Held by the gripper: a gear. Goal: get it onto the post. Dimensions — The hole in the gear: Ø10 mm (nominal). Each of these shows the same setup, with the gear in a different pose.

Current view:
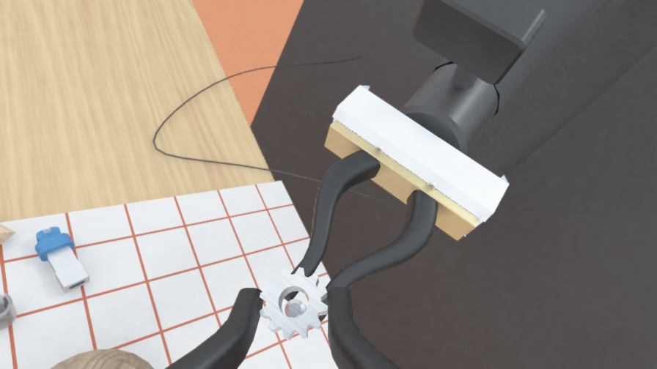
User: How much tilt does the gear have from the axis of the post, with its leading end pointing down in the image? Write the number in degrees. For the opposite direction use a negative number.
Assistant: 5.0

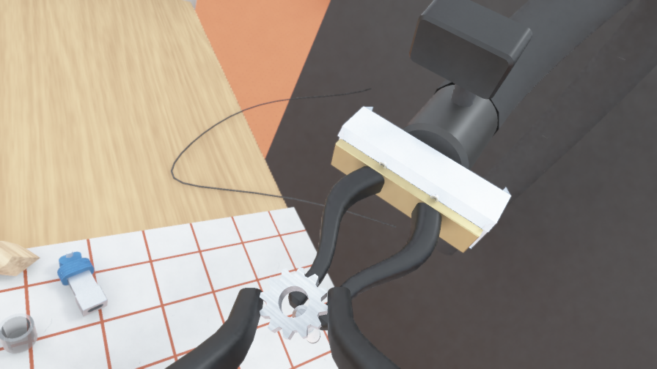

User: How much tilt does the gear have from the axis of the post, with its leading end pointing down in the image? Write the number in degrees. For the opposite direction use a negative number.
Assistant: 0.0

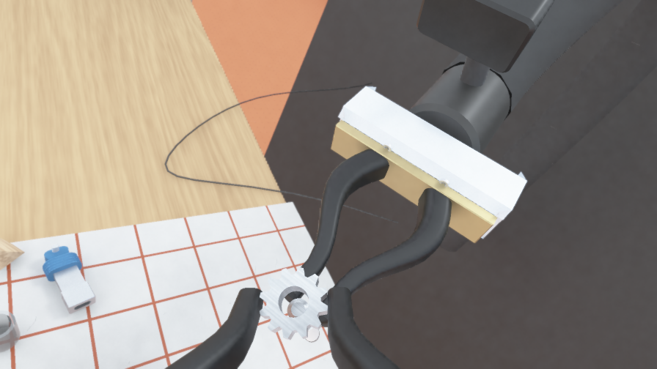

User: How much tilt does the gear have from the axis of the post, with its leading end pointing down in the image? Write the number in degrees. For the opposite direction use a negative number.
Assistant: 0.0
